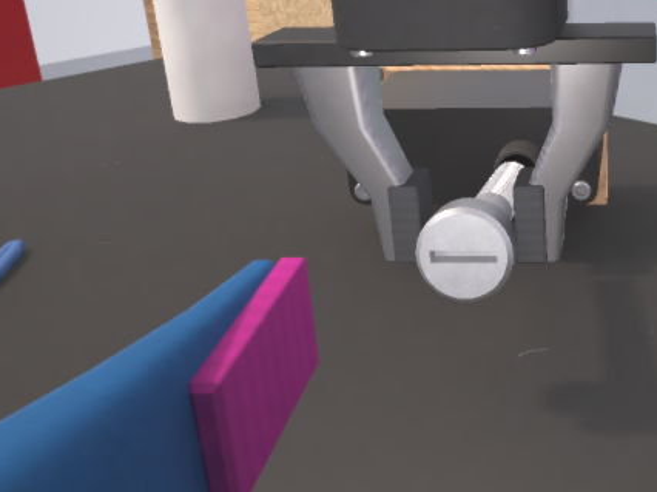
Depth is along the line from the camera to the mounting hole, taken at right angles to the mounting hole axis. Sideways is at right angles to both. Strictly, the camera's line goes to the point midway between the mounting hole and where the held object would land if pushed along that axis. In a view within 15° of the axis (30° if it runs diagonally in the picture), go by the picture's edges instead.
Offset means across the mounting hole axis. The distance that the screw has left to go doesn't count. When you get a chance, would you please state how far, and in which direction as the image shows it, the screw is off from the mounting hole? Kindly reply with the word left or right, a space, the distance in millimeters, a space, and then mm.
left 0.8 mm

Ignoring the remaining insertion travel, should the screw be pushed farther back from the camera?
No.

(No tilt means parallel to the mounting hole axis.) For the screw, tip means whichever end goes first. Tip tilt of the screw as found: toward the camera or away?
As found, the tip is tilted 7° away from the camera.

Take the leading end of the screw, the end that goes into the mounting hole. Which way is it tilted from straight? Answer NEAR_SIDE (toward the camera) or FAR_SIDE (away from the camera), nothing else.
FAR_SIDE

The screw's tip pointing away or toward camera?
away

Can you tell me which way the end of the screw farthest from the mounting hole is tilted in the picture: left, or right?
Left

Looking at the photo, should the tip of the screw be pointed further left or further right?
It should be pointed further left.
